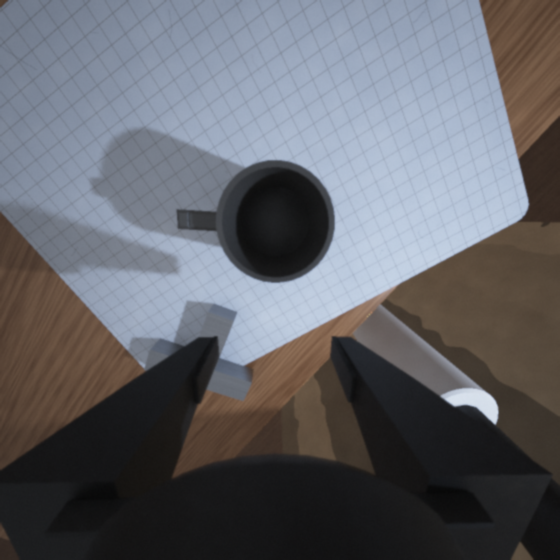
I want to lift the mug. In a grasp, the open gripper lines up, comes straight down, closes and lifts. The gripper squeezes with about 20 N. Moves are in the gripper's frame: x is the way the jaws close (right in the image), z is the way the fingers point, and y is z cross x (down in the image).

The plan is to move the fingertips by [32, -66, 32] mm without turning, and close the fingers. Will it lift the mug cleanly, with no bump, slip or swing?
Yes.

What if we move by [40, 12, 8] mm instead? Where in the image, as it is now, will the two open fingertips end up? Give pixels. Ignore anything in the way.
[288, 355] and [389, 355]

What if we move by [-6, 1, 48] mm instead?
[226, 311] and [307, 311]

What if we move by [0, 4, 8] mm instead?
[222, 344] and [326, 343]

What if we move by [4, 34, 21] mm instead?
[236, 371] and [325, 370]
